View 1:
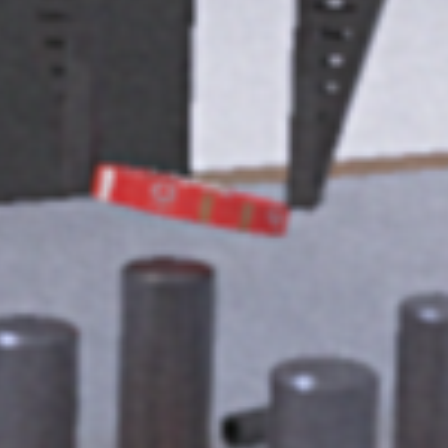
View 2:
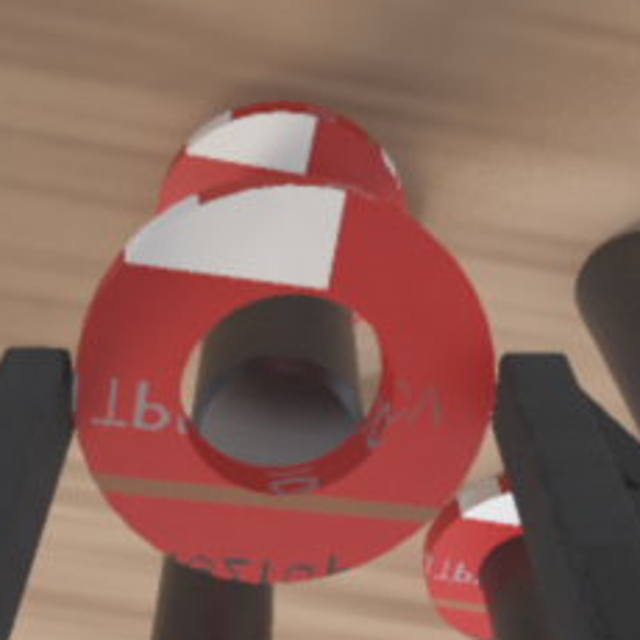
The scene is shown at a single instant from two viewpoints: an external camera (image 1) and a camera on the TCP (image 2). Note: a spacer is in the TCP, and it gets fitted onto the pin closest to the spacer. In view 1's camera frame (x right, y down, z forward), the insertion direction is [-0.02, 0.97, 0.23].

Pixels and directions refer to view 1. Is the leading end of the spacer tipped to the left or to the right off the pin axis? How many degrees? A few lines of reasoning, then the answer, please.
Leading end at [188, 216]
10 mm back along its center line: [201, 158]
If it were straight, that would be at [190, 157]
The difference has a component of 10.9 px to the right
At about 6.01 px/mm, that's 10.9 / 6.01 = 1.8 mm
Its rear end leans asin(1.8 / 10) = 10° that way, so its leading end points to the left
Answer: Left, 10°

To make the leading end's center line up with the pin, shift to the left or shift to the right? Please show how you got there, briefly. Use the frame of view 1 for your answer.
Leading end at [188, 216], pin at [168, 265]
Gap along the axis ≈ 6.2 mm
Pushed straight on, it lands at [187, 252]
Its miss has a component of 18.4 px to the right
Scale that way ≈ 6.03 px/mm
Offset = 18.4 / 6.03 = 3.1 mm
Answer: Left

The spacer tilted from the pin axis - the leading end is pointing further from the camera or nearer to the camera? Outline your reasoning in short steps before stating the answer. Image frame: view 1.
If it were straight, the spacer would be seen about 78° from end-on
It's seen about 87° from end-on
Its rear end leans 87 - 78 = 9° further from the camera, so its leading end points nearer to the camera
Answer: Nearer

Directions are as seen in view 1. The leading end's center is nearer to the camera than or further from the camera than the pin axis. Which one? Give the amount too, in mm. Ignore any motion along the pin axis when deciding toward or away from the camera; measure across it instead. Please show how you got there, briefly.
View 1: leading end at [188, 216], pin at [168, 265]
View 2: leading end at [280, 374], pin at [277, 437]
Let g be the gap along the axis, d the offset away from view 1's camera, and s the offset to the right in view 1
s ≈ 3.0 mm
In view 1 it looks 8.3 mm out along the axis: 0.98 g + 0.22 d = 8.3
In view 2 it looks -5.2 mm out along the axis: 0.58 g - 0.79 d - 0.22 s = -5.2
Solving: g = 6.2 mm, d = 10.3 mm
Answer: Further, 10.3 mm

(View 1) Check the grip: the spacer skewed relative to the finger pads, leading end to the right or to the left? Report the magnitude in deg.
Can't tell exactly from this view: somewhere between 27° left and 8° right. I'd look again from closer, or from another side.
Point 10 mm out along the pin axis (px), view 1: [170, 206]
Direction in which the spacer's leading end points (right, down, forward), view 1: [-0.21, 0.97, 0.08]
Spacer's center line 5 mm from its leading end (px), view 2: [288, 396]
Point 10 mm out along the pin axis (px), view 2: [275, 506]
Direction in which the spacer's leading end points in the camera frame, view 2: [-0.12, -0.33, 0.94]
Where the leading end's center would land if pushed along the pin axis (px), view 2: [280, 336]

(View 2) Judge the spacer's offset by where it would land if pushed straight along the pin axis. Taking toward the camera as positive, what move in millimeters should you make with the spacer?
-10.7 mm

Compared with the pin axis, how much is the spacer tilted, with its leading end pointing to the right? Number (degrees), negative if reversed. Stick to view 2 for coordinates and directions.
-8

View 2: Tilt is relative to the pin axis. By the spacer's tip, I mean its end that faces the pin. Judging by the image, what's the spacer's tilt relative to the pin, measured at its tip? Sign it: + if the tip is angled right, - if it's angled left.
-8°
